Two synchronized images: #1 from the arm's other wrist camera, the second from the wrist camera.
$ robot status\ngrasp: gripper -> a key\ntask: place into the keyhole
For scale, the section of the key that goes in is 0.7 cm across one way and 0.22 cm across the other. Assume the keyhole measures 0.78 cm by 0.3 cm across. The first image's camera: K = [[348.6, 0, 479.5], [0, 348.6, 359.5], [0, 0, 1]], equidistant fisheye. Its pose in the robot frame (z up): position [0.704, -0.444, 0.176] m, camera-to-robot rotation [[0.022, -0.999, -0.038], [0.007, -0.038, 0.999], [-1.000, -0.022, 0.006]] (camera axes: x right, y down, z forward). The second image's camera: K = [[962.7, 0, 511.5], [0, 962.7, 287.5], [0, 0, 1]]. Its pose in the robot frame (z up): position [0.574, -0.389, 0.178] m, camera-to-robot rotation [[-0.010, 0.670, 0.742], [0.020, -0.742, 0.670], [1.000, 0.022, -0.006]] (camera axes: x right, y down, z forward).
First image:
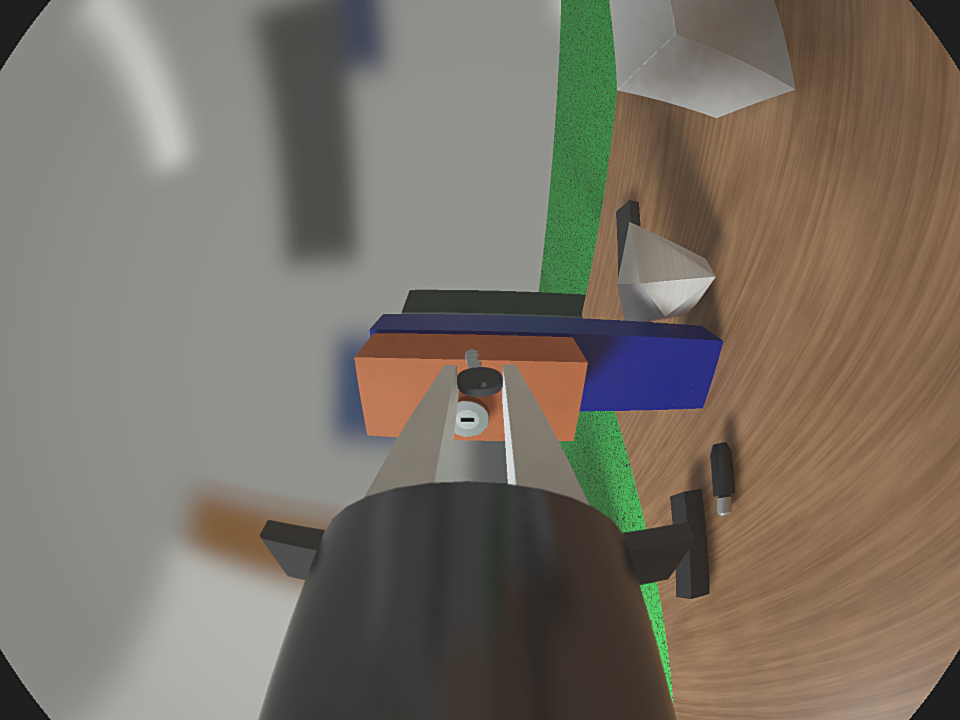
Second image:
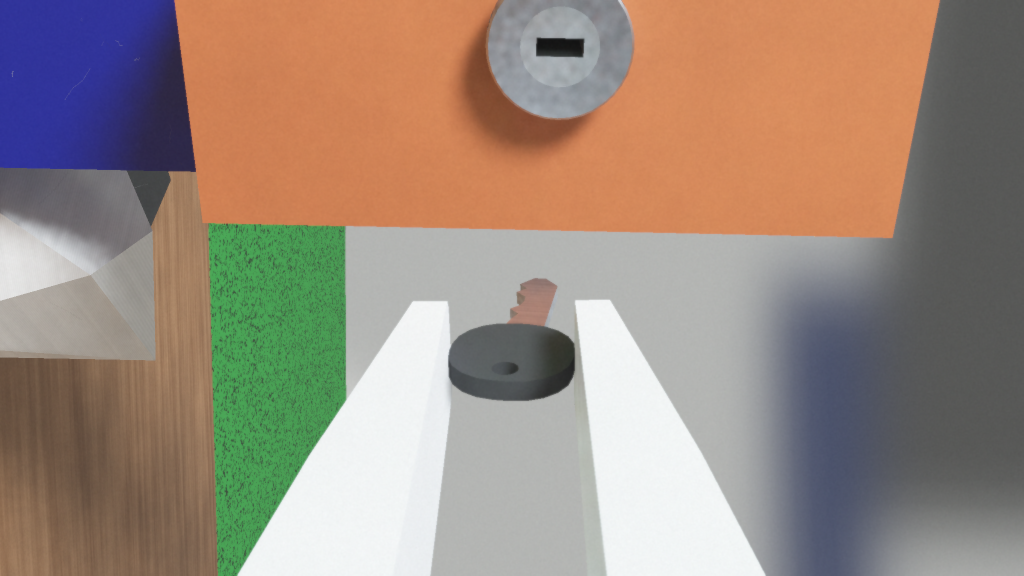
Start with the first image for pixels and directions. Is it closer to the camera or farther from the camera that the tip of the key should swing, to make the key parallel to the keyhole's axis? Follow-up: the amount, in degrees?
0°
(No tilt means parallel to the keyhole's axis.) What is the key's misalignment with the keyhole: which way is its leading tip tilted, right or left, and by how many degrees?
Left, 9 degrees
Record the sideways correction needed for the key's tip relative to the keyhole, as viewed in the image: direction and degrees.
Right, 9°
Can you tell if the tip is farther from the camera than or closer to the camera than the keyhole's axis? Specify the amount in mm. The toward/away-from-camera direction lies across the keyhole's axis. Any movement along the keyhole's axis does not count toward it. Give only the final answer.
Closer, 41.7 mm
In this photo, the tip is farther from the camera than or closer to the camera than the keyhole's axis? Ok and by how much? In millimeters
Closer, 41.7 mm
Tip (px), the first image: (471, 351)
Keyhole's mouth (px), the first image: (467, 419)
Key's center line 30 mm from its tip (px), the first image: (480, 381)
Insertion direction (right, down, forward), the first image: [0.01, -0.42, 0.91]
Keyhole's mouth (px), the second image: (560, 47)
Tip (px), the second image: (540, 284)
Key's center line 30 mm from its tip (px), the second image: (511, 362)
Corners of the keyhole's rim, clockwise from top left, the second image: (536, 37), (584, 38), (583, 57), (535, 56)
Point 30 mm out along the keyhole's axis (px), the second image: (566, 91)
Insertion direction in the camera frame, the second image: [0.01, -0.42, 0.91]
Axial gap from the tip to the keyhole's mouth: 1.5 mm
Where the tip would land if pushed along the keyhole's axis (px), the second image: (540, 280)
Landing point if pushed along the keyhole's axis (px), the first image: (471, 350)
